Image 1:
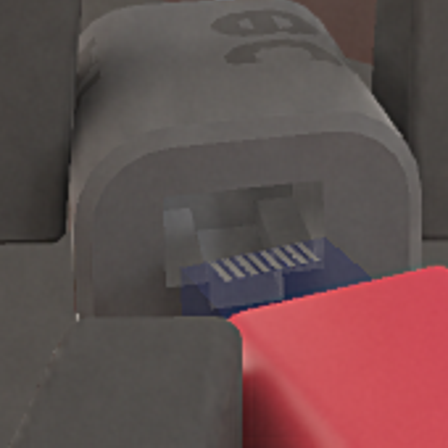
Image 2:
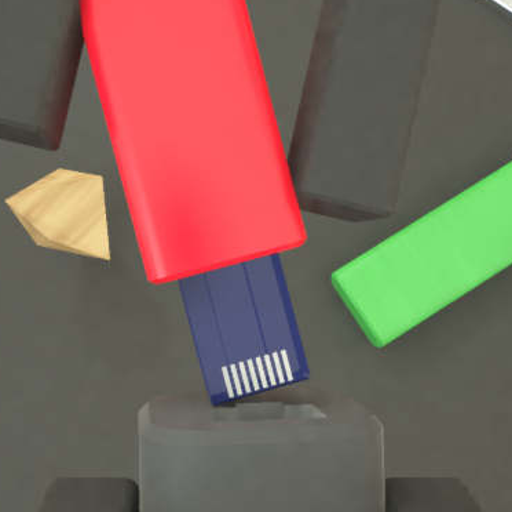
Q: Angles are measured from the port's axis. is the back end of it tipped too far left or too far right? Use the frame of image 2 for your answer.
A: left

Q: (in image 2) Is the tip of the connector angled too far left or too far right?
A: Too far right

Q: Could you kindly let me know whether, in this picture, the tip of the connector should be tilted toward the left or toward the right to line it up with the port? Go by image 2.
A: The tip should be tilted toward the left.

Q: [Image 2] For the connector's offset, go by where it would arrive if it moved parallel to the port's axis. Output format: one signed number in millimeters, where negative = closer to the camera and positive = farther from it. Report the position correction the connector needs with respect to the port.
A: -3.8

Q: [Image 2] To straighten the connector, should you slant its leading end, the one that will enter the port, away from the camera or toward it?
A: toward

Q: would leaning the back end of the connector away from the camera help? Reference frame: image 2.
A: yes

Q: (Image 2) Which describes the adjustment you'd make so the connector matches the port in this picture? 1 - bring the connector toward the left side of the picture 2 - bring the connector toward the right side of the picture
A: 2
